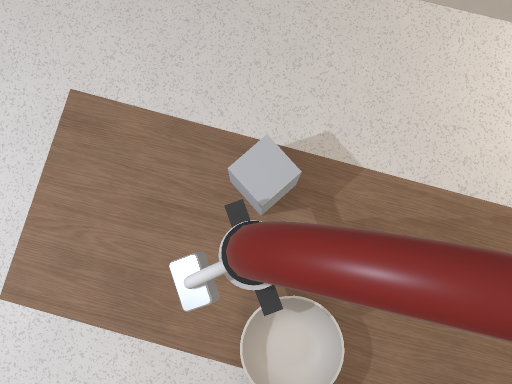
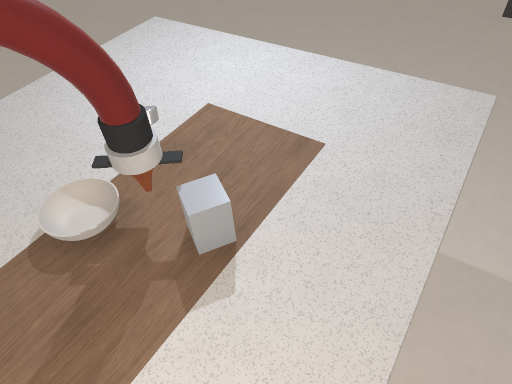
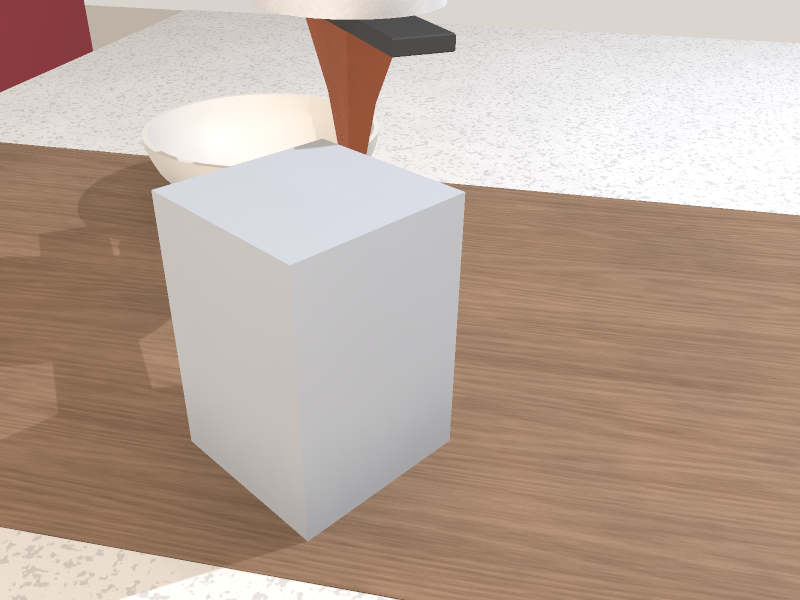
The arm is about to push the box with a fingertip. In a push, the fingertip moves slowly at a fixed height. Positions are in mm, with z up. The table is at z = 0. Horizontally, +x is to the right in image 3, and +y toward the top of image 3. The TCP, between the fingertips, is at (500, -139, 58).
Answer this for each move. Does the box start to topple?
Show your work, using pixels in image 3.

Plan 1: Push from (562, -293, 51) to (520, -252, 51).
Center of mass: (315, 328)
Path: (553, 415) to (396, 328)
The push is 51 mm up, and the edge of the base is 33 mm past the center of mass.
Tipping takes table friction over about 0.6, and most tables have less.
Answer: No
